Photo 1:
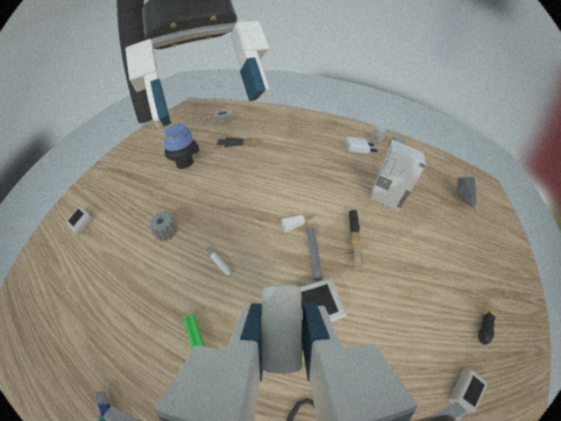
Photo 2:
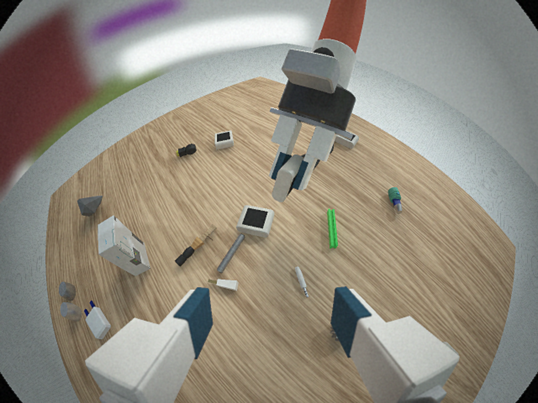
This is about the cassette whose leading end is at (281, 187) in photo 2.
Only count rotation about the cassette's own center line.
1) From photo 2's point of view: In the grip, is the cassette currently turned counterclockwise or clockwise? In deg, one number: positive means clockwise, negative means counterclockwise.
+6.2
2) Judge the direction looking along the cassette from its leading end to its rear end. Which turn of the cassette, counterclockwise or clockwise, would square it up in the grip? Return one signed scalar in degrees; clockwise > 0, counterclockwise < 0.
-6.2
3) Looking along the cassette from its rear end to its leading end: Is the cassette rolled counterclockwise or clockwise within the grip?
counterclockwise
